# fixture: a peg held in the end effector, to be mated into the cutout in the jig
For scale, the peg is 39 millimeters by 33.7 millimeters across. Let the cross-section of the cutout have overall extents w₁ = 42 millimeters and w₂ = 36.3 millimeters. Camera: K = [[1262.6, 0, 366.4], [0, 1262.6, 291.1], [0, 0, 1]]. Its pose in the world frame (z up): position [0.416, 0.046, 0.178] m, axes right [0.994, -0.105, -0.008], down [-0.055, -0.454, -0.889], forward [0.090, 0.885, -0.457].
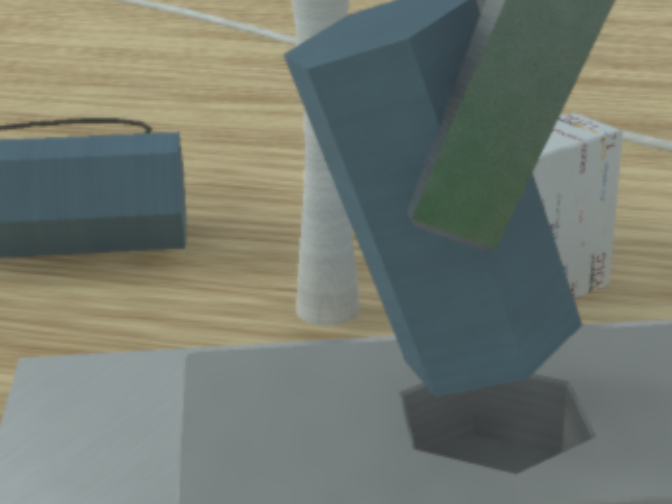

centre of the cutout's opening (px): (494, 413)
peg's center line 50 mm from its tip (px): (413, 127)
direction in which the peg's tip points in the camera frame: [0.34, 0.85, 0.39]
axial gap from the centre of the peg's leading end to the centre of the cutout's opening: 0.0138 m
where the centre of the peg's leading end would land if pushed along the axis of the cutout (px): (489, 400)
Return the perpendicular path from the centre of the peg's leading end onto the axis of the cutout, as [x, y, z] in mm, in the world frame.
[0.1, -5.4, 0.0]
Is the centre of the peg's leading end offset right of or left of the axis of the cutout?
left
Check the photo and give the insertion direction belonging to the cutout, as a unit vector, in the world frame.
[0.00, 0.00, -1.00]
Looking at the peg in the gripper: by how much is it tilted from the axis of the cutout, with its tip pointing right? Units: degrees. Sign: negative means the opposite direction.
20
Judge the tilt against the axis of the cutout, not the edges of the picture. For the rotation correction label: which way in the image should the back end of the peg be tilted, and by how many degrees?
Right, 20°
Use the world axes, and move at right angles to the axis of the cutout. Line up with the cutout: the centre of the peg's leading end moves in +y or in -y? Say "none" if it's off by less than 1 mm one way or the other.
-y
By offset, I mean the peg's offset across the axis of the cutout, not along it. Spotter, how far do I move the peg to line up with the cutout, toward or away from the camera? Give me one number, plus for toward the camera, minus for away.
+5.3 mm
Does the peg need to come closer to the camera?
Yes.
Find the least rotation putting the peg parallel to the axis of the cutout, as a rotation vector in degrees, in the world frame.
[4, 19, 0]
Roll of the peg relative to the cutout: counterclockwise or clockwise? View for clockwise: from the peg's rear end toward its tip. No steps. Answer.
counterclockwise
